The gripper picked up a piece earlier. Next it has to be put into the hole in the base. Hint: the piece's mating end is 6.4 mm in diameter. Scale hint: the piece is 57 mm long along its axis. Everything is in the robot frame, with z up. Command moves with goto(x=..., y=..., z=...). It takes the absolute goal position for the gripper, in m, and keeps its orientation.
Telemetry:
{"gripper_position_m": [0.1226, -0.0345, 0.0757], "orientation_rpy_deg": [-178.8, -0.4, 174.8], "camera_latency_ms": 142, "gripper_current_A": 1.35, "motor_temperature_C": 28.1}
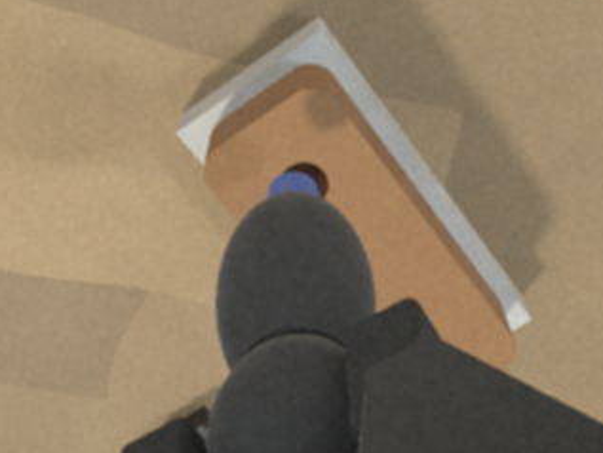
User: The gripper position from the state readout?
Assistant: [0.1226, -0.0345, 0.0757]
